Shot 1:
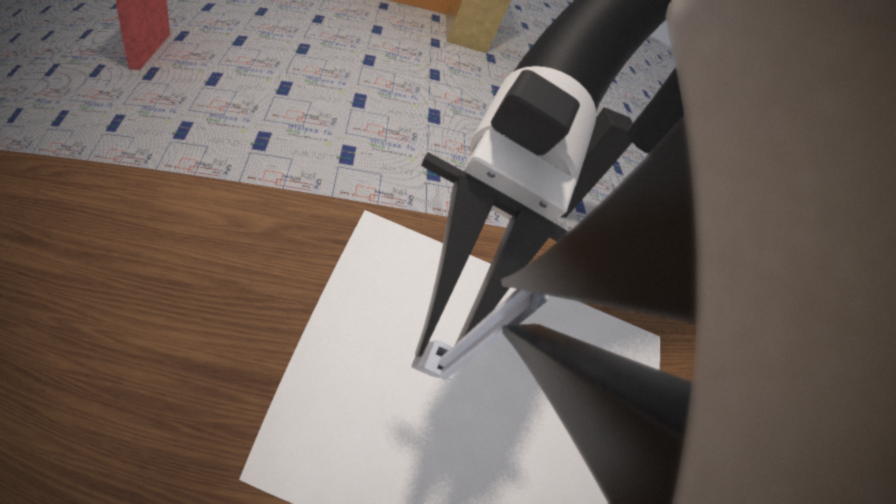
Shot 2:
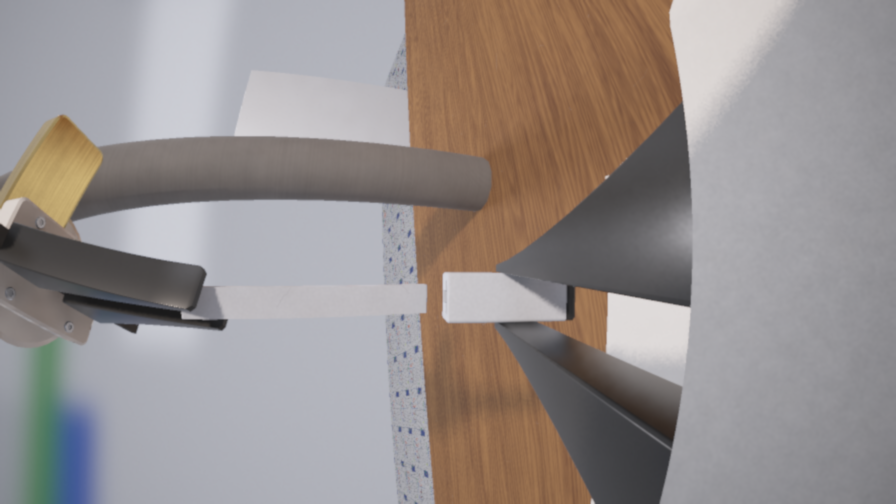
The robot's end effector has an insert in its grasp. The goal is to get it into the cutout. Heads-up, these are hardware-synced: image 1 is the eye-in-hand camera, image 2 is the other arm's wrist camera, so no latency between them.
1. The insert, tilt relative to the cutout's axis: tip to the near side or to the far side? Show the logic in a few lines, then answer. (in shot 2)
If it were straight, the insert would be seen about 87° from end-on
It's seen about 67° from end-on
Its back end leans 87 - 67 = 20° to the near side, so its tip points to the far side
Answer: Far side
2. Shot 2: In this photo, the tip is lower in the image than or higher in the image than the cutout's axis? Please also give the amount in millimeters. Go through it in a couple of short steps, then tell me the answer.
Tip at (421, 296), cutout at (445, 296)
Gap along the axis ≈ 6.8 mm
Pushed straight in, it lands at (443, 297)
Its miss has a component of 0.6 px toward the bottom of the picture
Scale that way ≈ 3.25 px/mm
Offset = 0.6 / 3.25 = 0.2 mm
Answer: 0.2 mm lower
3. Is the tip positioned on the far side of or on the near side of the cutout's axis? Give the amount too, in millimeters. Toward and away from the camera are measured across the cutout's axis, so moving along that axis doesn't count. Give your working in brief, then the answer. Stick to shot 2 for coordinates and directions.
Shot 2: tip at (421, 296), cutout at (445, 296)
Shot 1: tip at (444, 370), cutout at (444, 360)
Let g be the gap along the axis, d the offset away from shot 2's camera, and s the offset downward in shot 2
s ≈ 0.2 mm
In shot 2 it looks 7.3 mm out along the axis: 0.99 g + 0.1 d = 7.3
In shot 1 it looks 4.8 mm across the axis (down is positive): 0.94 d + 0.35 s = 4.8
Solving: g = 6.9 mm, d = 5.0 mm
Answer: 5.0 mm to the far side
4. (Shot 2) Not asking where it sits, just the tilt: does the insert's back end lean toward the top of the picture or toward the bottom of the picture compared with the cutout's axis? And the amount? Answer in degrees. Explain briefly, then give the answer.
Tip at (421, 296)
50 mm back along its center line: (257, 300)
If it were straight, that would be at (266, 292)
The difference has a component of 7.6 px toward the bottom of the picture
At about 3.34 px/mm, that's 7.6 / 3.34 = 2.3 mm
Its back end leans asin(2.3 / 50) = 3° that way, so its tip points toward the top of the picture
Answer: 3 deg down
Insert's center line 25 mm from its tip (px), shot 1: (469, 351)
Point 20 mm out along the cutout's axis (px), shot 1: (456, 359)
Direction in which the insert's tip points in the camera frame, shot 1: [-0.37, 0.54, 0.75]
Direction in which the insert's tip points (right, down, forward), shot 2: [0.90, 0.01, 0.44]
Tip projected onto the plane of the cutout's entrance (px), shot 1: (441, 370)
